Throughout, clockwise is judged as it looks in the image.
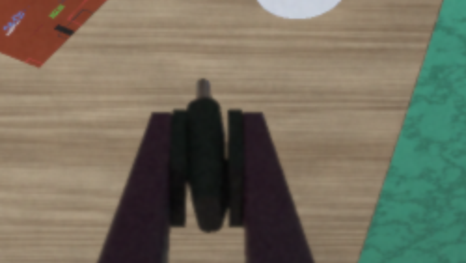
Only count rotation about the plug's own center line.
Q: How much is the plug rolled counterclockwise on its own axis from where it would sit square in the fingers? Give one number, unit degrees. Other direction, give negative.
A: 9

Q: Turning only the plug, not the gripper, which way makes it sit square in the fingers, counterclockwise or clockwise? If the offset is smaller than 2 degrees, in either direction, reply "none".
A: Clockwise
